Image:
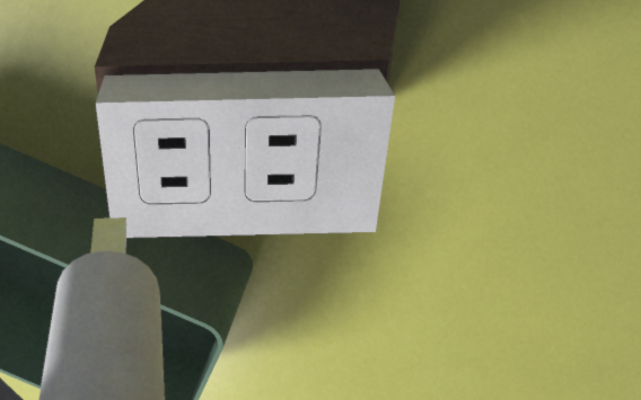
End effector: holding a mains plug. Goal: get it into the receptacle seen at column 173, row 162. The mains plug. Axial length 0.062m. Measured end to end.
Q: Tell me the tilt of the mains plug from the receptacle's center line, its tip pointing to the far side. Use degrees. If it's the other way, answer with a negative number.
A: 1

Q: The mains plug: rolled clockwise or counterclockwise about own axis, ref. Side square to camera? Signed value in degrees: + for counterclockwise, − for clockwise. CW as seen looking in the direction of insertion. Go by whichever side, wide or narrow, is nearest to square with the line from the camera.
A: 7

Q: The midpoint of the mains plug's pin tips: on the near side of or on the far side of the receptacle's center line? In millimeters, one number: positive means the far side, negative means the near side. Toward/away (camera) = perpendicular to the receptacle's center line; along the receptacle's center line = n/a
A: -15.0

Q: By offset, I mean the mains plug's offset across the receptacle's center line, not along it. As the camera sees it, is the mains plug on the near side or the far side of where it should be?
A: the near side

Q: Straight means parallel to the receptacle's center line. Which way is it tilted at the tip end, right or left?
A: left

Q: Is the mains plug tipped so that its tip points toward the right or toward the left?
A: Its tip points toward the left.
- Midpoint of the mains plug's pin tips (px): (113, 247)
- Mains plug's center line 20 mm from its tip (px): (110, 305)
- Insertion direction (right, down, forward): [-0.01, -0.62, 0.79]
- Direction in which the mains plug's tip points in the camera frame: [-0.08, -0.61, 0.79]
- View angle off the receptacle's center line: 25°
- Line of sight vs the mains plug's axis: 32°
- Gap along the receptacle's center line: 75.8 mm
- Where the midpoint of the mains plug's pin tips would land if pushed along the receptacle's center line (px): (139, 109)
